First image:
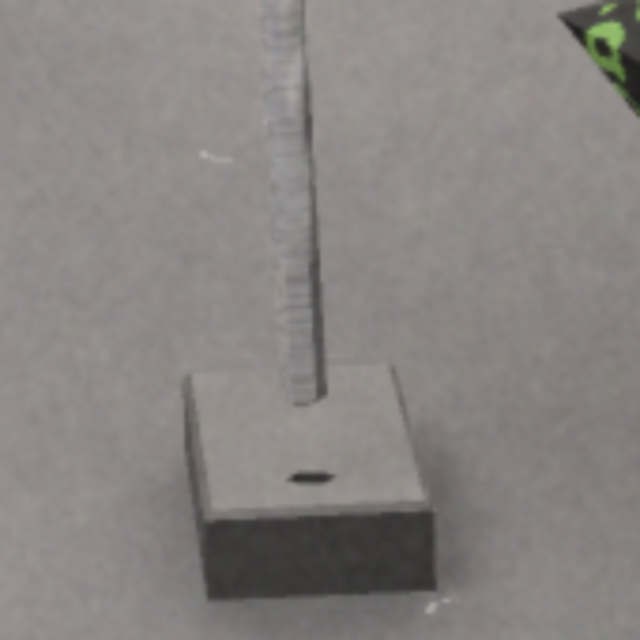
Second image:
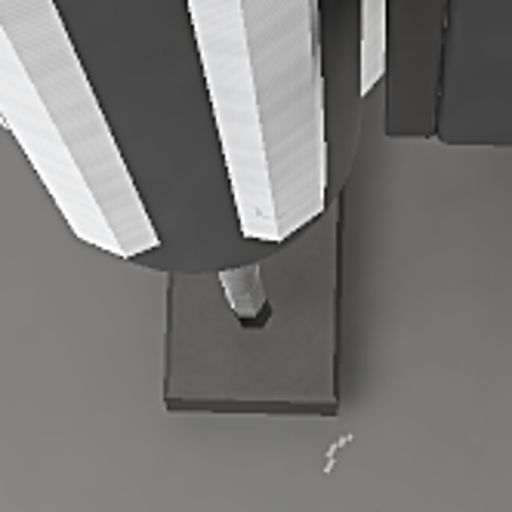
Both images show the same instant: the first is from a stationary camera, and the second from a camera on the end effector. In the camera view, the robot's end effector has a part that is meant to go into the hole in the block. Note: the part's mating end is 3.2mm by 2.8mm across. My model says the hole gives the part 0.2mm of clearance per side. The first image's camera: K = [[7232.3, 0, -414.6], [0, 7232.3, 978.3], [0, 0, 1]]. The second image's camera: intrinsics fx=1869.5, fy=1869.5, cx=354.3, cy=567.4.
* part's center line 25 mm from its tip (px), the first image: [283, 44]
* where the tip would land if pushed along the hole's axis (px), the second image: [248, 317]
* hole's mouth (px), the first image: [311, 477]
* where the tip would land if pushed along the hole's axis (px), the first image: [306, 480]
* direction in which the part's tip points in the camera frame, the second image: [0.00, 0.06, 1.00]
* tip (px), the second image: [247, 300]
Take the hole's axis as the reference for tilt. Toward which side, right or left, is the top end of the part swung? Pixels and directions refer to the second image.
left
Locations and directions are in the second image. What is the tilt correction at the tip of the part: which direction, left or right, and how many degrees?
Left, 2°
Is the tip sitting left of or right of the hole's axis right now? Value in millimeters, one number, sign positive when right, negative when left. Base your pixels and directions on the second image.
-0.4
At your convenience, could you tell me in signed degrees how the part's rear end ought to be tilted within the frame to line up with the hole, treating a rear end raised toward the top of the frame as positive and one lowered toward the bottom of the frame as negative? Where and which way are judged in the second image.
+4°
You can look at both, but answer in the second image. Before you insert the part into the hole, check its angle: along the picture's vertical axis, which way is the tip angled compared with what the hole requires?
Up
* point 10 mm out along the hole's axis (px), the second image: [251, 280]
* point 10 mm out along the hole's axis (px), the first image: [307, 336]
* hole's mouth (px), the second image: [253, 311]
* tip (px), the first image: [304, 398]
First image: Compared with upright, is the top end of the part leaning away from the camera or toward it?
toward
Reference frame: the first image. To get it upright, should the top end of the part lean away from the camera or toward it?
away
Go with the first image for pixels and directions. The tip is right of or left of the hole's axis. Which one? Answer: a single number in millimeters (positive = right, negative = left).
-0.4
